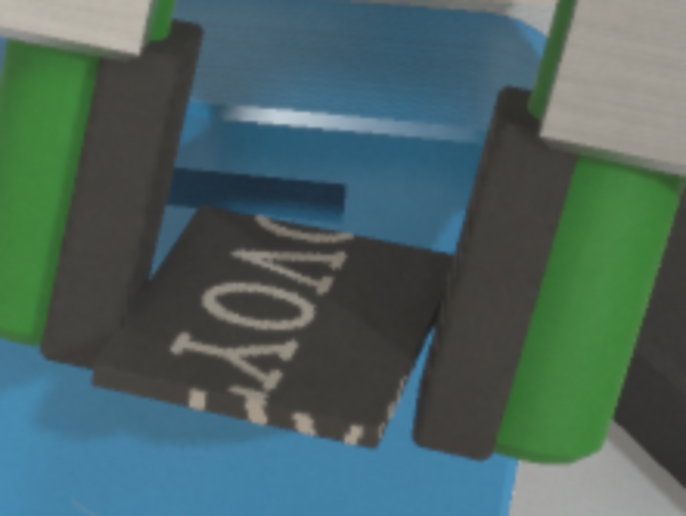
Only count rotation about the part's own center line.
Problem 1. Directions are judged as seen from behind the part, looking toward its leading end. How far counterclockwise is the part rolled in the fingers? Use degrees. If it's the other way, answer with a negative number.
+5
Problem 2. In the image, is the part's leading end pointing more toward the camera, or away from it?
away
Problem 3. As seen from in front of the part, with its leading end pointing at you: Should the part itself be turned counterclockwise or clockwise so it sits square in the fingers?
counterclockwise
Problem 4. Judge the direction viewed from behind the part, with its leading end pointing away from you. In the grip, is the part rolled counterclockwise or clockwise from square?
counterclockwise
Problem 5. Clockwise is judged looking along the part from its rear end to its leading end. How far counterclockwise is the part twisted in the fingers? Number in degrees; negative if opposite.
+5
